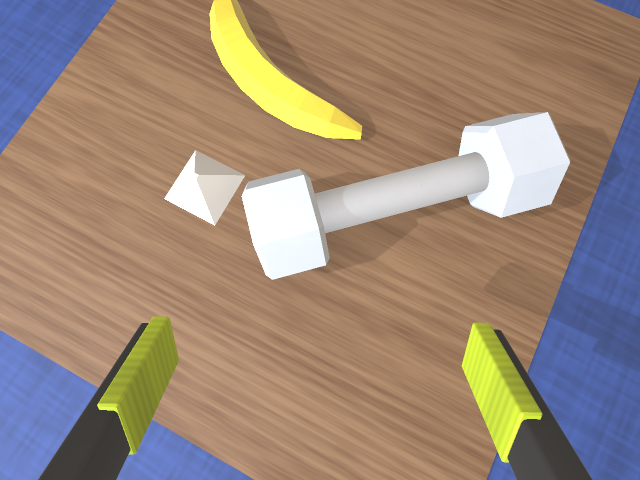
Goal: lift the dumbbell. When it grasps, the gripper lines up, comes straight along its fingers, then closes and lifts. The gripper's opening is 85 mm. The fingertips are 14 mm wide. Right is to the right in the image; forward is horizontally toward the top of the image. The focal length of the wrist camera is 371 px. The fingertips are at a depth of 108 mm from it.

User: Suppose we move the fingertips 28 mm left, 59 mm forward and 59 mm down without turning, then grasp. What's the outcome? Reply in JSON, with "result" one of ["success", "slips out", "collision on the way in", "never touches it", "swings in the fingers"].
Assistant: {"result": "never touches it"}
